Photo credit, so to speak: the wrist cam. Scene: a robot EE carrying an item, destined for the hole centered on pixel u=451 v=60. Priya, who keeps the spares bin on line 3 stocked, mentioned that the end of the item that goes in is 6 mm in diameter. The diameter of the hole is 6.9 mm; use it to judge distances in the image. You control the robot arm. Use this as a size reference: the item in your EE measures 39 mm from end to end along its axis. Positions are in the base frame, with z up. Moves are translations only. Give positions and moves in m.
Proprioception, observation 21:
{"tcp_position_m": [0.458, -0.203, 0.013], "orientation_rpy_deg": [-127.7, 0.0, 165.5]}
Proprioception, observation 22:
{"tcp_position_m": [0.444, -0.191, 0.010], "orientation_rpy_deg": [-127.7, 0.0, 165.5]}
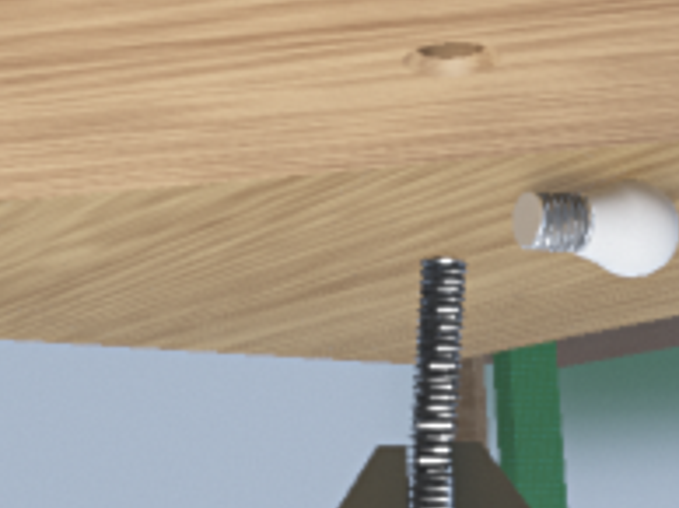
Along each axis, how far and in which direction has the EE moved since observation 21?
[-0.014, 0.012, -0.003]
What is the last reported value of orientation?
[-127.7, 0.0, 165.5]
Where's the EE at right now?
[0.444, -0.191, 0.010]
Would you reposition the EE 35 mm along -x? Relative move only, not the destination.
[-0.035, 0.000, 0.000]
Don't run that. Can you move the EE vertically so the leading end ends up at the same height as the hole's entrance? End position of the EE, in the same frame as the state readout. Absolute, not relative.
[0.444, -0.191, -0.002]
